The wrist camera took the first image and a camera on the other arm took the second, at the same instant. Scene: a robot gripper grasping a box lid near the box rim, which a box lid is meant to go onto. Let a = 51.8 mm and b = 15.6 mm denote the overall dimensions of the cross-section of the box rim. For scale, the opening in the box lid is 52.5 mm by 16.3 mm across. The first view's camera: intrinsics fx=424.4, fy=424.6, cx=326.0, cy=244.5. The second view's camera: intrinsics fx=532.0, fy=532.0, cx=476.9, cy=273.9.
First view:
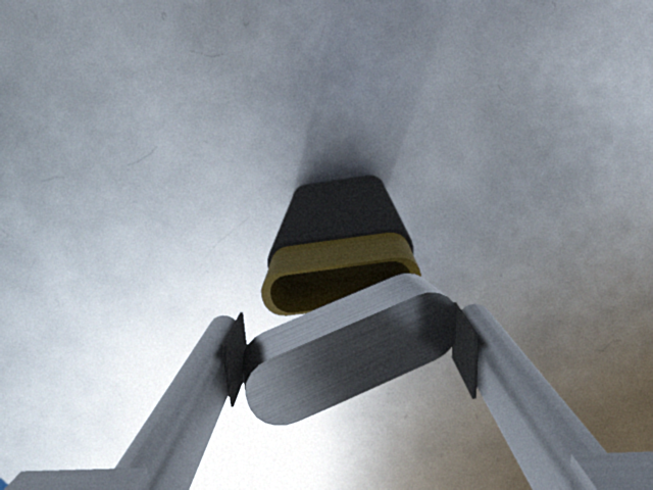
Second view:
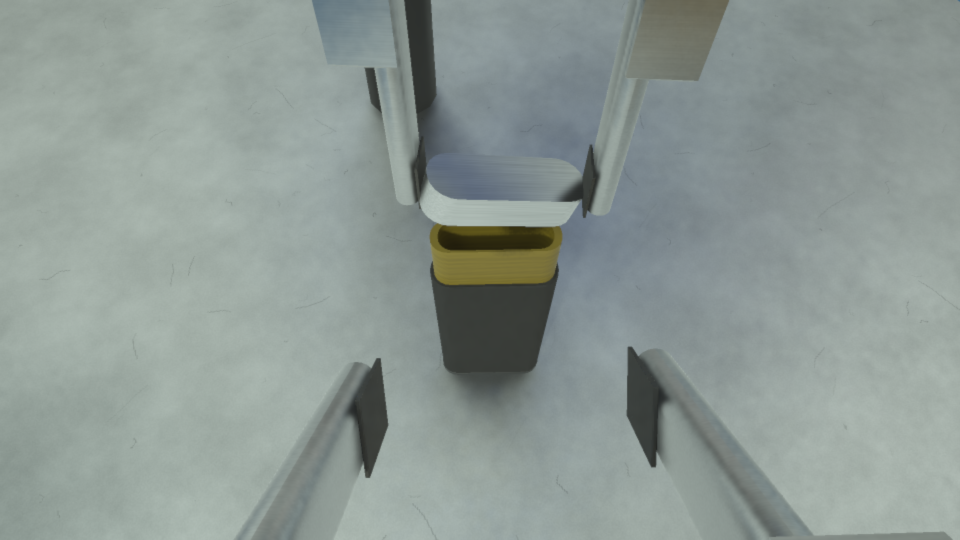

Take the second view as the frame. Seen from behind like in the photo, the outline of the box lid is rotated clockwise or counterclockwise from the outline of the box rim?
counterclockwise
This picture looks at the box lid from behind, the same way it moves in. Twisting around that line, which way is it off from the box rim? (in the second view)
Counterclockwise.
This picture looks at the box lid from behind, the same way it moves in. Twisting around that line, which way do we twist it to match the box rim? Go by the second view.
Clockwise.
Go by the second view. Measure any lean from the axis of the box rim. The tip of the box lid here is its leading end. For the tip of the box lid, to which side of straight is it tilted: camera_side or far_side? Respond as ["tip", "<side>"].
["tip", "camera_side"]
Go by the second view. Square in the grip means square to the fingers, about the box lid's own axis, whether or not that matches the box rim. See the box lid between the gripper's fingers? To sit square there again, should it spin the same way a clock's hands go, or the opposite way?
It should spin the same way as a clock's hands, by 15°.
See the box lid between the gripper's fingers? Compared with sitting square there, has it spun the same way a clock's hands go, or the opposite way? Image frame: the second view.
It has spun the opposite way to a clock's hands, by 15°.
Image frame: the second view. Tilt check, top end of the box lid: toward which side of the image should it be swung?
Left
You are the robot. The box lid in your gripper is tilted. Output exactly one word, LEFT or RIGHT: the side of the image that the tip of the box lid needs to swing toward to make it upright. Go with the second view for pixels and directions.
RIGHT
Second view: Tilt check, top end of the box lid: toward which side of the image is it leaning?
Right
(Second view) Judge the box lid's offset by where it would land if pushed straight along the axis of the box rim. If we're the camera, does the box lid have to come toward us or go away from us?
away from us
